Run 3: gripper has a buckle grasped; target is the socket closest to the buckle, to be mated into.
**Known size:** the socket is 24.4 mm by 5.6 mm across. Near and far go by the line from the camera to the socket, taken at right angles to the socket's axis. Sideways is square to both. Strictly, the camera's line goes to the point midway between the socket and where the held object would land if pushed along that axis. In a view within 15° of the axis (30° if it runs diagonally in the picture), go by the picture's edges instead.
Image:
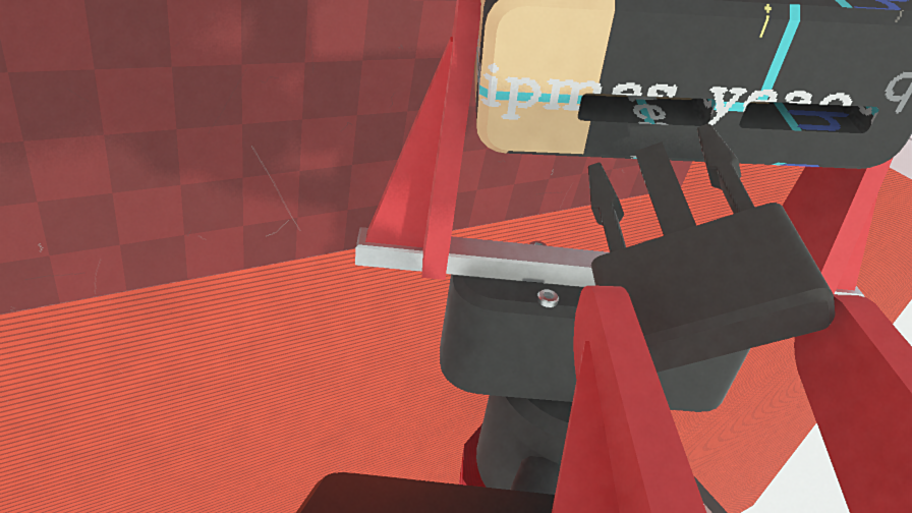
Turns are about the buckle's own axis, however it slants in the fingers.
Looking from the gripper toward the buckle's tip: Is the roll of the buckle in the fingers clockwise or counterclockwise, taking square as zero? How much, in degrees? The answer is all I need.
counterclockwise, 27°

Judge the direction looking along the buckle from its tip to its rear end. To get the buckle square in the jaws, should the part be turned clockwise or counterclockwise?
counterclockwise

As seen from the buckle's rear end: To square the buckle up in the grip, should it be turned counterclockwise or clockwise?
clockwise

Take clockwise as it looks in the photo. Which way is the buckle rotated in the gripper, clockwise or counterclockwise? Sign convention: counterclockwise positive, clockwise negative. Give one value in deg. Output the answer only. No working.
27
